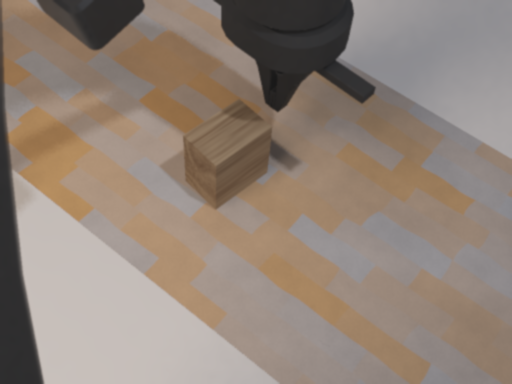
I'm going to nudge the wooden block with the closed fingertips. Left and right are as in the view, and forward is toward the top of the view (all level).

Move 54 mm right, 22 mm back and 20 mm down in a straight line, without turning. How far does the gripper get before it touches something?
All the way
